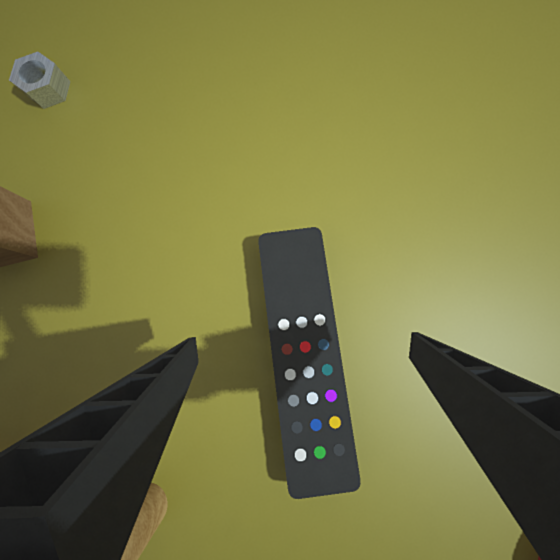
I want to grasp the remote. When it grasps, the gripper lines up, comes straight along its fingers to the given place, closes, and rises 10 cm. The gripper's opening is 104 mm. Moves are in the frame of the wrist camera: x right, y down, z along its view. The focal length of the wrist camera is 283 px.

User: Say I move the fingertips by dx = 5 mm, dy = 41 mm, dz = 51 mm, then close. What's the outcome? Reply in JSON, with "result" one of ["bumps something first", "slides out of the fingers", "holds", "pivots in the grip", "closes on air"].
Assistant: {"result": "holds"}

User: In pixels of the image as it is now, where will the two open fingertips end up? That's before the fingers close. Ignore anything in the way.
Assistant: (227, 391) and (383, 388)

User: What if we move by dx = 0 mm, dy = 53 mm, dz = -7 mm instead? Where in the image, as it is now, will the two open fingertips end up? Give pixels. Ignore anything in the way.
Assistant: (192, 466) and (416, 462)

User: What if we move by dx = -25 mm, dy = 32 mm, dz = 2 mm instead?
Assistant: (148, 413) and (357, 409)

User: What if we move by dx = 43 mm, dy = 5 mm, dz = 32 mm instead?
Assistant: (284, 344) and (456, 340)

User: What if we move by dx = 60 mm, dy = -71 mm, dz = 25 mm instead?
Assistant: (313, 217) and (494, 212)

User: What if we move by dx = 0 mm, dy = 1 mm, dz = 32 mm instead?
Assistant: (212, 338) and (385, 335)

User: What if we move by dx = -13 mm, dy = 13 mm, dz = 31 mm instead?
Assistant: (189, 359) and (363, 355)

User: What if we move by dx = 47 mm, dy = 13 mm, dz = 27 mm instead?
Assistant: (290, 361) and (468, 357)
